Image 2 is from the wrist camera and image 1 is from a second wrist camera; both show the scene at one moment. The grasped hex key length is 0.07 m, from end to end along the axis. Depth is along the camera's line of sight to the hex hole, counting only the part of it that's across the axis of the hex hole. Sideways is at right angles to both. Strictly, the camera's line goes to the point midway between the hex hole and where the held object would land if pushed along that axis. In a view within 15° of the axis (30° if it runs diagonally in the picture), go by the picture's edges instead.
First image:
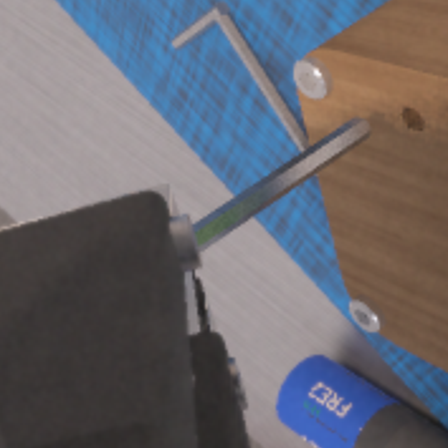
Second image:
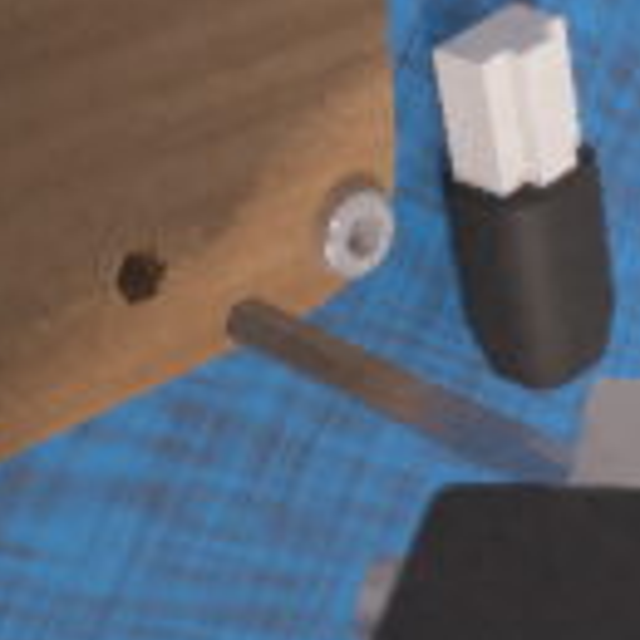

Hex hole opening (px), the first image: (412, 119)
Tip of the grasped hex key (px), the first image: (363, 126)
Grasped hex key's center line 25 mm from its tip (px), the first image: (230, 215)
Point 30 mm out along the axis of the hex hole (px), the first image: (257, 232)
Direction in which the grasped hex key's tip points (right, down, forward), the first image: [0.79, -0.46, 0.42]
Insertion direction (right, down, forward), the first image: [0.78, -0.49, 0.39]
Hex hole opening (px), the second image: (142, 275)
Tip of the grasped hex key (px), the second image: (243, 319)
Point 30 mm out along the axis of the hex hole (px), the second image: (474, 420)
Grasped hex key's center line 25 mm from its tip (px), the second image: (523, 455)
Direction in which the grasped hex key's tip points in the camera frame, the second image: [-0.82, -0.31, 0.49]
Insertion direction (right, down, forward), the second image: [-0.82, -0.27, 0.50]
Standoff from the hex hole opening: 6.7 mm
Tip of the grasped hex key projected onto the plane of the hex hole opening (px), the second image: (176, 290)
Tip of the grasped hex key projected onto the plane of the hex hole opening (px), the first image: (395, 103)

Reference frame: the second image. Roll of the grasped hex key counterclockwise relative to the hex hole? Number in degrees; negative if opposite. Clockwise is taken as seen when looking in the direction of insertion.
4

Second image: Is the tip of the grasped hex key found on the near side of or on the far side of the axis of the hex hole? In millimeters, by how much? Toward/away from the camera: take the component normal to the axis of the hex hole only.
Far side, 3.2 mm

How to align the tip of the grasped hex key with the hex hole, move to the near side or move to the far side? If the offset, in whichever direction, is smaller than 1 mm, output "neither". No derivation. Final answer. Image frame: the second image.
Near side

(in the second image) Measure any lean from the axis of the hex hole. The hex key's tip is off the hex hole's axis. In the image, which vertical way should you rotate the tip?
Down

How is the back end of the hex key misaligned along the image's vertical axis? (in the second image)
Tilted down
